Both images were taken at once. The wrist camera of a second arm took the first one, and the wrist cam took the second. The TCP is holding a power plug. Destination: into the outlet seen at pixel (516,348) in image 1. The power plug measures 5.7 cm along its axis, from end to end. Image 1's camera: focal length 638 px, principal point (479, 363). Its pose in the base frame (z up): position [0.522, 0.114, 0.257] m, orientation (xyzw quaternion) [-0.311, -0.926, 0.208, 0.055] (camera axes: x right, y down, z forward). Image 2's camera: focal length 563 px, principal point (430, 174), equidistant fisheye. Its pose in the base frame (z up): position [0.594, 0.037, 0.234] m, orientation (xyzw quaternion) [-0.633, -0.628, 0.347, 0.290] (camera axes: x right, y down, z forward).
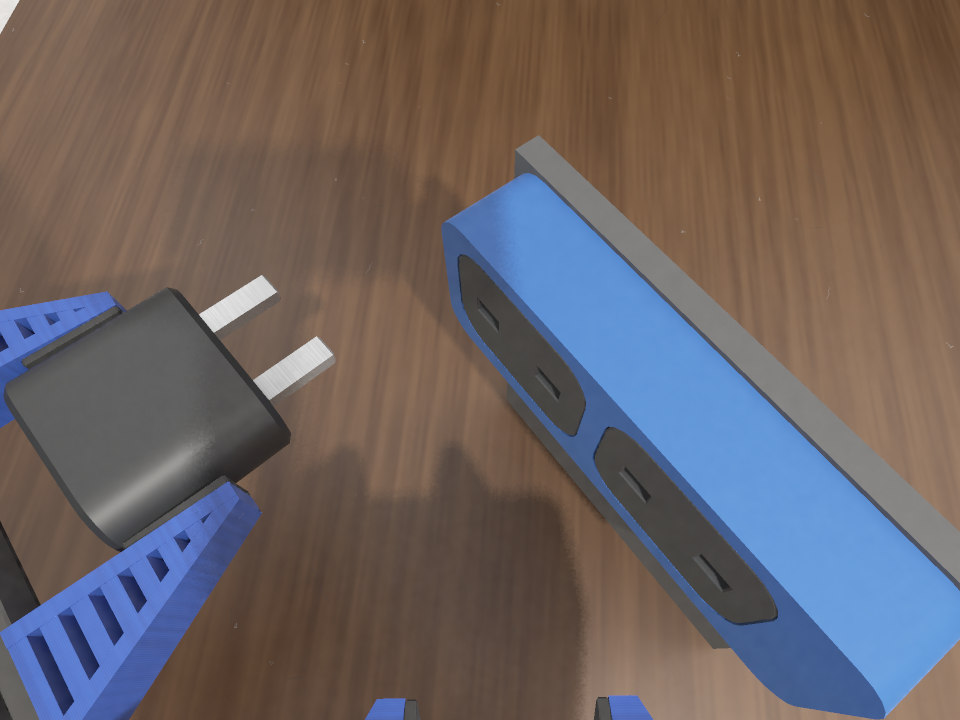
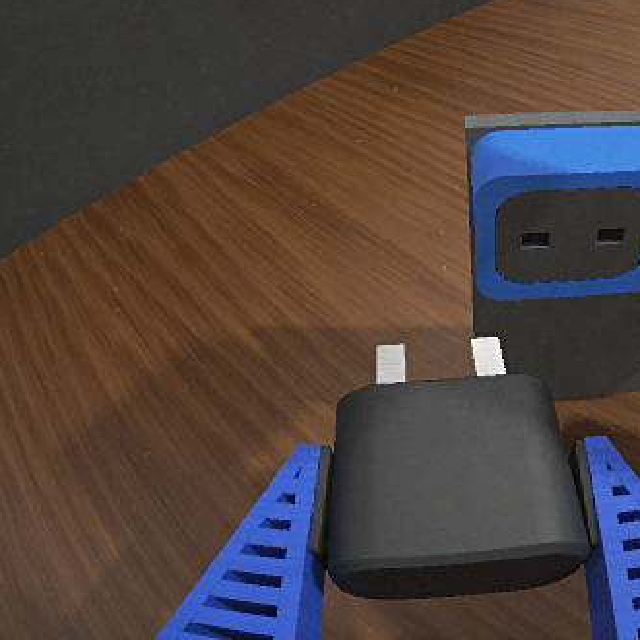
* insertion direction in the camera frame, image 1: [0.80, -0.55, 0.23]

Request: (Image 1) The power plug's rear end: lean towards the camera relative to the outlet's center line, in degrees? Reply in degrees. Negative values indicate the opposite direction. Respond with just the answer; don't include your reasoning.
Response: 7

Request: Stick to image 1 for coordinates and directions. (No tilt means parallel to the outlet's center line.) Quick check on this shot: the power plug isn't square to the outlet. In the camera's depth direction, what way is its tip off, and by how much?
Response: Away from the camera, 7°
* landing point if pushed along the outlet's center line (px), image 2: (440, 243)
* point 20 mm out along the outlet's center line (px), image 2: (585, 291)
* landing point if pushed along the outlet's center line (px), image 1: (423, 240)
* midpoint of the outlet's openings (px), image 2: (573, 238)
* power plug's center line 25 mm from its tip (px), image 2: (446, 434)
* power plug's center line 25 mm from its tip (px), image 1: (206, 379)
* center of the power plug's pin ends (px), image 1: (299, 317)

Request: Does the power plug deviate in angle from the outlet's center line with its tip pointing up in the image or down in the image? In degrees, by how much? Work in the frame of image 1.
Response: 3 degrees up

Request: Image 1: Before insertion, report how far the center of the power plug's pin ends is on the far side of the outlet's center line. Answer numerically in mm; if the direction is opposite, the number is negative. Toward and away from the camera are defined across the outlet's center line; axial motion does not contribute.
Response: 16.5

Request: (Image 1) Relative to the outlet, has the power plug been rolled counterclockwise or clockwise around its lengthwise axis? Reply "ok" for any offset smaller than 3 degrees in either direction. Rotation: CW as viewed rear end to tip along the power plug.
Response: ok
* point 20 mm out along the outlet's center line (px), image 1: (446, 397)
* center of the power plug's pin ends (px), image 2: (438, 346)
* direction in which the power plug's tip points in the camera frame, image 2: [-0.06, -0.52, 0.85]

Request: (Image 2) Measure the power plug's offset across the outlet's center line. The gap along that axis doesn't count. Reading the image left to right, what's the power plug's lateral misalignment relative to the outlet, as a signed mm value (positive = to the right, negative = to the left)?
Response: -37.3 mm
